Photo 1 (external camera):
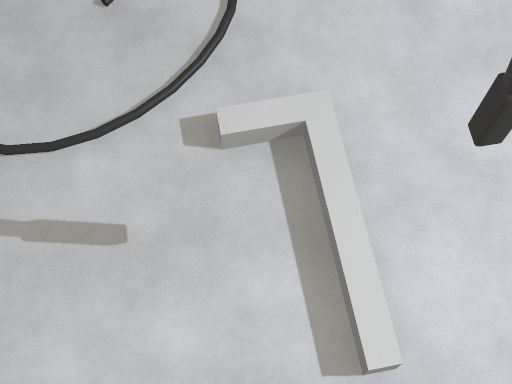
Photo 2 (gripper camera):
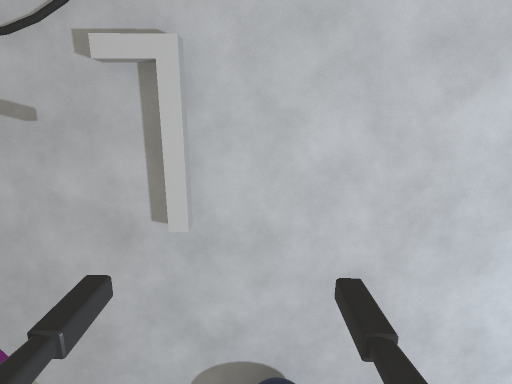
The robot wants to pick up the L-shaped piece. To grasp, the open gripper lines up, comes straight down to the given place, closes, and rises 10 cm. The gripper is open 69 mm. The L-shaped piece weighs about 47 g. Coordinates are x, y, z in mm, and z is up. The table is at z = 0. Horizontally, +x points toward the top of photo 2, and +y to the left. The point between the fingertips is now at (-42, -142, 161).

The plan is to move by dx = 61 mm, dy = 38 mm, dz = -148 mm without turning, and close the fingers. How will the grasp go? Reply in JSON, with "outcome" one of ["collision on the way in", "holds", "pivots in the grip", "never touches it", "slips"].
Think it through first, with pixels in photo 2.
Open fingertips: (141, 101) and (235, 103)
Their height above the table: 13 mm
Way in: clear.
The fingers overlap it by 4 mm from their tips.
Width at the pads: 15 mm
Once gripped, the pads press on it about 5° from head-on.
Weight: about 47 g
Center of mass: (164, 119), 15 mm horizontally from the middle of where it's gripped
The pads can hold that.
Answer: {"outcome": "holds"}

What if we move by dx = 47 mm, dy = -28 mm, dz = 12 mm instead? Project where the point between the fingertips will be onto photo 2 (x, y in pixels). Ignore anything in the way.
(334, 138)

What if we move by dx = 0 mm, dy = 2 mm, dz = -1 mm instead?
(217, 286)

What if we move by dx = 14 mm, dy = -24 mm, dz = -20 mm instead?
(293, 222)

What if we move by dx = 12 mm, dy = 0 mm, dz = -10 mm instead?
(226, 238)

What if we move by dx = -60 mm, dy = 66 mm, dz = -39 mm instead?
(98, 353)

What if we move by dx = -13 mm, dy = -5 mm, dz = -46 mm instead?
(243, 257)

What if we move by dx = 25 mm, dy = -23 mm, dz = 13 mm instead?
(308, 226)
